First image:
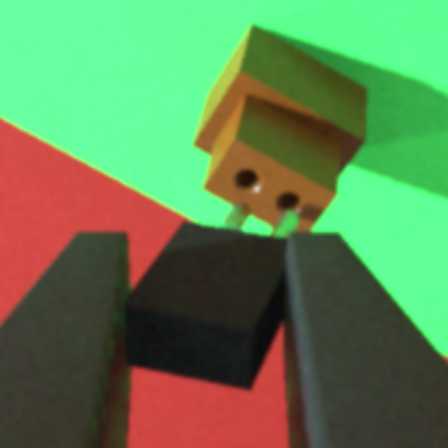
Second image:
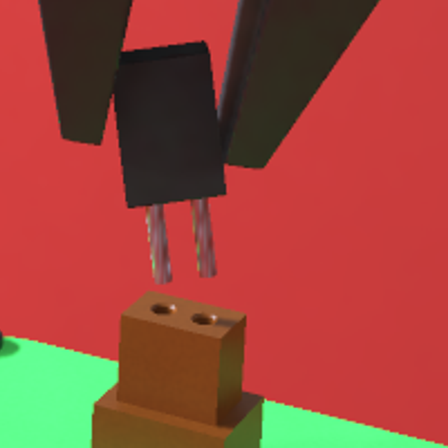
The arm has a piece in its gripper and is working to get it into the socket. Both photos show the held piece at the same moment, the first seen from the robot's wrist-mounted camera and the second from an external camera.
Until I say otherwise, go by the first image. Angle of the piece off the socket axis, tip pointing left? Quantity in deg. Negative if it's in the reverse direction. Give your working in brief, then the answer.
Tip at (265, 215)
20 mm back along its center line: (207, 311)
If it were straight, that would be at (243, 339)
The difference has a component of 40.1 px left
At about 11.61 px/mm, that's 40.1 / 11.61 = 3.5 mm
Its tail end leans asin(3.5 / 20) = 10° that way, so its tip points right
Answer: -10

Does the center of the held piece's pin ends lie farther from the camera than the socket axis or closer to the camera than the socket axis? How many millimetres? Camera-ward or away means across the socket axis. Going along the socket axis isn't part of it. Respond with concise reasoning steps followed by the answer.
The first image: tip at (265, 215), socket at (269, 192)
The second image: tip at (186, 278), socket at (183, 313)
Let g be the gap along the axis, d the offset away from the first image's camera, and s the offset to the right in the first image
s ≈ 0.0 mm
In the first image it looks 2.3 mm out along the axis: 0.53 g + 0.85 d = 2.3
In the second image it looks 3.9 mm out along the axis: 0.9 g - 0.43 d - 0.02 s = 3.9
Solving: g = 4.3 mm, d = 0.0 mm
Answer: 0.0 mm

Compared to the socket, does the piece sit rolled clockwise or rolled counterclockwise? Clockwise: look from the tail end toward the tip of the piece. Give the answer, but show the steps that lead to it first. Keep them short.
Across its tip, its midline runs from (232, 209) to (298, 220)
Matched to the socket, that would run from (236, 195) to (293, 234)
So it's rolled about 28° counterclockwise
Answer: Counterclockwise

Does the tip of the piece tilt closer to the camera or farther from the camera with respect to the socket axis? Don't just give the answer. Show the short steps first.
Tip at (265, 215)
20 mm back along its center line: (207, 311)
If it were straight, that would be at (243, 339)
The difference has a component of 17.9 px closer to the camera
At about 9.16 px/mm, that's 17.9 / 9.16 = 2.0 mm
Its tail end leans asin(2.0 / 20) = 6° that way, so its tip points farther from the camera
Answer: Farther
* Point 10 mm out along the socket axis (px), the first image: (259, 245)
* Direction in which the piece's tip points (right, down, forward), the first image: [0.29, -0.36, 0.89]
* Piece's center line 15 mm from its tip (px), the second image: (170, 148)
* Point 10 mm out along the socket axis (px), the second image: (188, 231)
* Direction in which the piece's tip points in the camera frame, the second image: [0.11, 0.99, 0.11]
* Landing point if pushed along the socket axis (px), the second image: (184, 314)
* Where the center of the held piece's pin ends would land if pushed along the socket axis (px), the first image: (269, 192)
